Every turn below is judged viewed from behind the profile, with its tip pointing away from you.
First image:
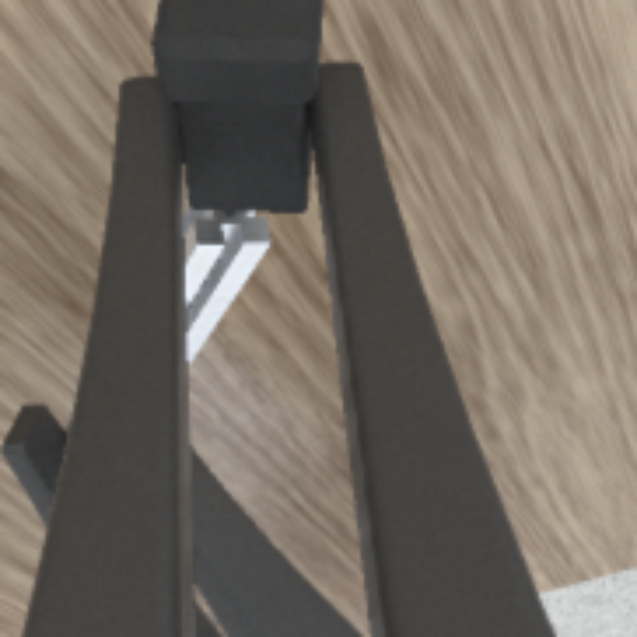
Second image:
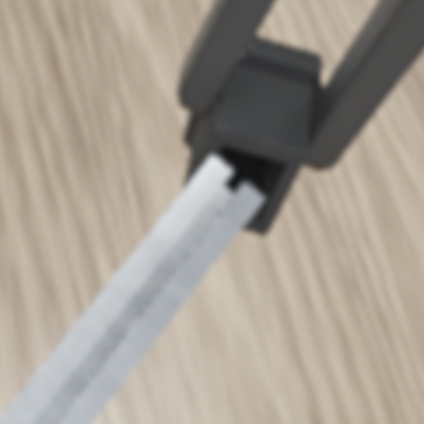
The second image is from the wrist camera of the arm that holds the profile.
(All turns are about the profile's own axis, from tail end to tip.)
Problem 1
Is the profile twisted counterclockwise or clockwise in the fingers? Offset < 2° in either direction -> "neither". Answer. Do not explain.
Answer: clockwise

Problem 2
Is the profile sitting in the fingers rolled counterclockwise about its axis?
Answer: no
